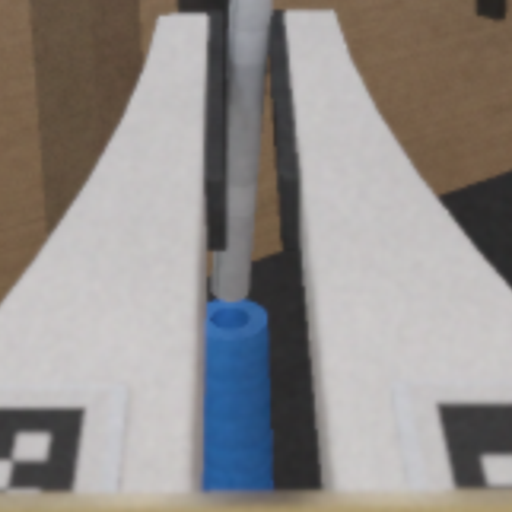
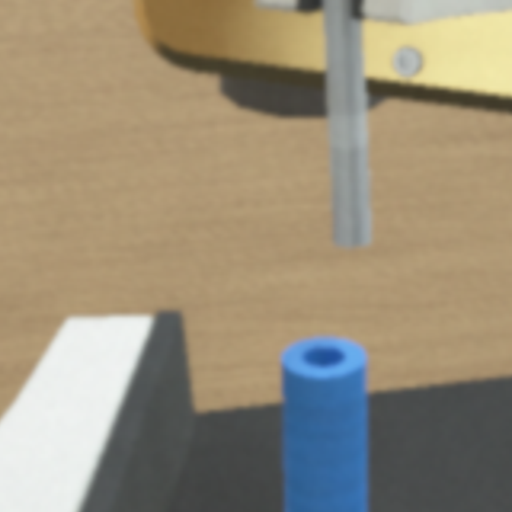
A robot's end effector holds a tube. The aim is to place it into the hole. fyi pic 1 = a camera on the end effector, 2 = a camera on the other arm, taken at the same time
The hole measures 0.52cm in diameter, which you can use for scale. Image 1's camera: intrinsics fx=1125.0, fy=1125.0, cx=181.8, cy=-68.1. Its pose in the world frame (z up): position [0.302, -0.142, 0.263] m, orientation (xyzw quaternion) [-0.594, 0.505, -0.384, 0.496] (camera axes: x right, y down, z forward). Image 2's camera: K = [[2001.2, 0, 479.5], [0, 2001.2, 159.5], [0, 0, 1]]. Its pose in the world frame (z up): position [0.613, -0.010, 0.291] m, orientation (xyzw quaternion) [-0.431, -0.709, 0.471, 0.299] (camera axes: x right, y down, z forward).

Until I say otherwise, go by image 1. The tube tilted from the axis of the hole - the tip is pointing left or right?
Left

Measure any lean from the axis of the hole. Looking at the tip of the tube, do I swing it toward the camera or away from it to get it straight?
Toward

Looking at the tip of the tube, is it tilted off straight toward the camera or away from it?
Away

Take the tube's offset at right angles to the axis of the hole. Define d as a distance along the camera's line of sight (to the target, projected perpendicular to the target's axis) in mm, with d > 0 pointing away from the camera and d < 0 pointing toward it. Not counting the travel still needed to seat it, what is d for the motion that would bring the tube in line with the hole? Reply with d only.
10.4

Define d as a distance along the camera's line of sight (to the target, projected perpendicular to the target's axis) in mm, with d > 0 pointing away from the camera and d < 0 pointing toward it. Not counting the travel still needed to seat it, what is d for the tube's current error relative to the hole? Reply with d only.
-10.4
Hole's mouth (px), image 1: [230, 318]
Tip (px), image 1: [229, 289]
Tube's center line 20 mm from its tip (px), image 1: [240, 146]
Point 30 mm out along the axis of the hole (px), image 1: [221, 104]
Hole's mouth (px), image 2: [323, 357]
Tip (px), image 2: [352, 242]
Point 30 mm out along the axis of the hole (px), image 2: [320, 118]
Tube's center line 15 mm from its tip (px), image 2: [347, 119]
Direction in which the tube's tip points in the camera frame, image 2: [0.03, 0.98, 0.22]
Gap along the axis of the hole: 10.3 mm
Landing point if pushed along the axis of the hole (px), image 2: [353, 318]
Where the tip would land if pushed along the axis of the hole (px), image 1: [232, 364]
